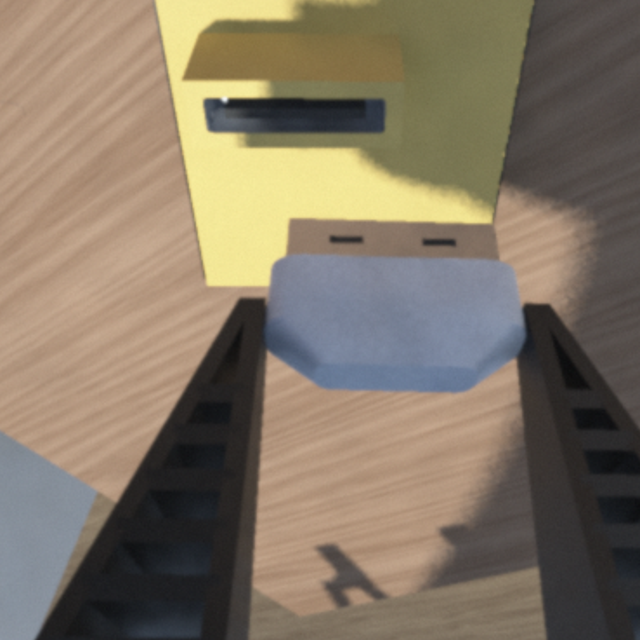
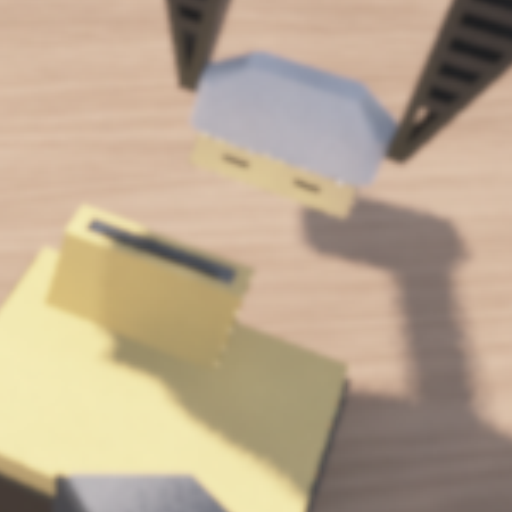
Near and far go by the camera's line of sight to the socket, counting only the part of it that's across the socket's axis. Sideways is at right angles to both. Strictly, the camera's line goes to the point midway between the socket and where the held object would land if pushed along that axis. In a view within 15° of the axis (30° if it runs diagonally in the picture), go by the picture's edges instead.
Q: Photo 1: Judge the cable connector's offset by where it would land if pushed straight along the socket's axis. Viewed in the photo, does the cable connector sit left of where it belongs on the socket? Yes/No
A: No

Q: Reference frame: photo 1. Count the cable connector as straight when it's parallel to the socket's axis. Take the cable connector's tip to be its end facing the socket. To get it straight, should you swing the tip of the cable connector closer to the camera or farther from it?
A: farther

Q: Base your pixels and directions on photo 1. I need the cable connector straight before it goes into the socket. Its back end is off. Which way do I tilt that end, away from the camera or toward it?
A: Toward the camera.

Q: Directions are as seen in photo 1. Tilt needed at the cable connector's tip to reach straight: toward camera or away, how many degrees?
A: Away, 9°

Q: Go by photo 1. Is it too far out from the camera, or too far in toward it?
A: Too far out from the camera, 5.5 mm.
